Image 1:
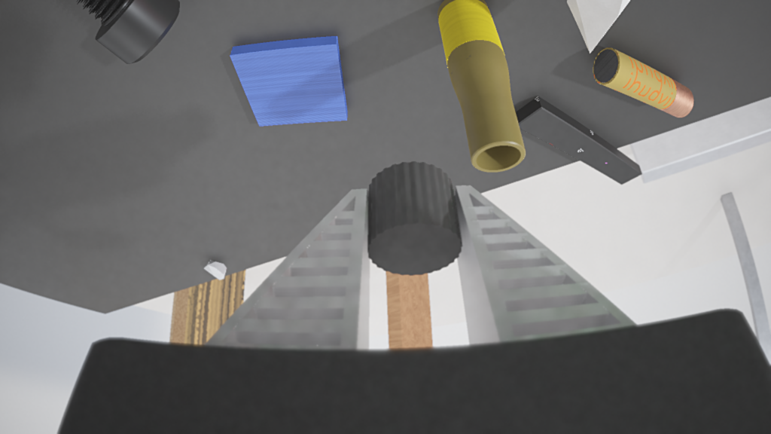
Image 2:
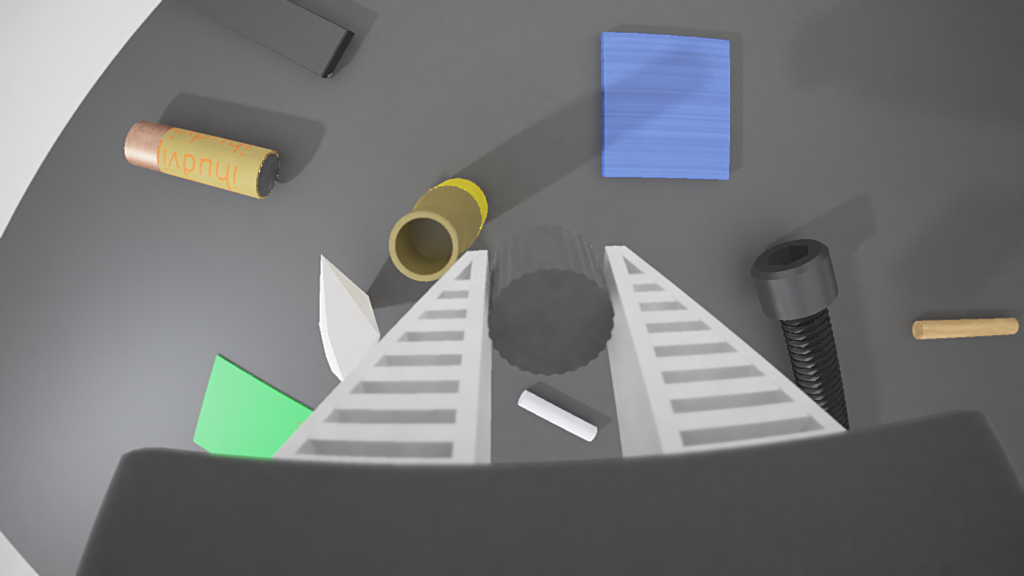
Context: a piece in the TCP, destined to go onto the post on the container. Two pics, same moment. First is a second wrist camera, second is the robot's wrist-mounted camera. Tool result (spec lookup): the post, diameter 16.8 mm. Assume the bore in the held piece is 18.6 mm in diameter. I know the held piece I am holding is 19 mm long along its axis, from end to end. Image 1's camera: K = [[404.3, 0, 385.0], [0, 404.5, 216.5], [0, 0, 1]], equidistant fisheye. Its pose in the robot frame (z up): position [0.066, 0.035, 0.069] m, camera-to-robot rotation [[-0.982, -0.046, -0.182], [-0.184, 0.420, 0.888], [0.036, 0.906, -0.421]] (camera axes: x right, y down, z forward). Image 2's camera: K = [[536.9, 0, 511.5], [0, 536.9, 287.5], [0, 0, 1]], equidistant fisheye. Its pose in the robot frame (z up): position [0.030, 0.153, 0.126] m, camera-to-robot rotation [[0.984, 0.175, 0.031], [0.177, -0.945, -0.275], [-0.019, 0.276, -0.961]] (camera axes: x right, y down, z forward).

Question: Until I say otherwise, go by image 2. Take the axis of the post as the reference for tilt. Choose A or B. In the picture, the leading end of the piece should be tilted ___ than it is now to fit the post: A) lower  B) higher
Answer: A
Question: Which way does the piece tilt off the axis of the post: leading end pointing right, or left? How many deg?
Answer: 1° left
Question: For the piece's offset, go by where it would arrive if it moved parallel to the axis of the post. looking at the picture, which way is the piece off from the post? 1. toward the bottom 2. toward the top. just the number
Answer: 1
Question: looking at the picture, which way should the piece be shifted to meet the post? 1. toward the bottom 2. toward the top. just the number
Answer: 2
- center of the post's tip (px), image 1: [498, 158]
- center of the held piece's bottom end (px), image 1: [410, 192]
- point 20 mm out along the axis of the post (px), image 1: [510, 219]
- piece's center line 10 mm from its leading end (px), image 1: [412, 221]
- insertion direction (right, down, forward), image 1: [-0.04, -0.91, 0.42]
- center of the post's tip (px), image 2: [423, 246]
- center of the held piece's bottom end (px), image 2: [545, 274]
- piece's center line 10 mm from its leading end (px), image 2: [548, 299]
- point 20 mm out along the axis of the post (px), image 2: [405, 267]
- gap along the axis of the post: 13 mm
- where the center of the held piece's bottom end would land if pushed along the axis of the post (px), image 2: [543, 260]
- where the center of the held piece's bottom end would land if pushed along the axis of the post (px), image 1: [407, 152]
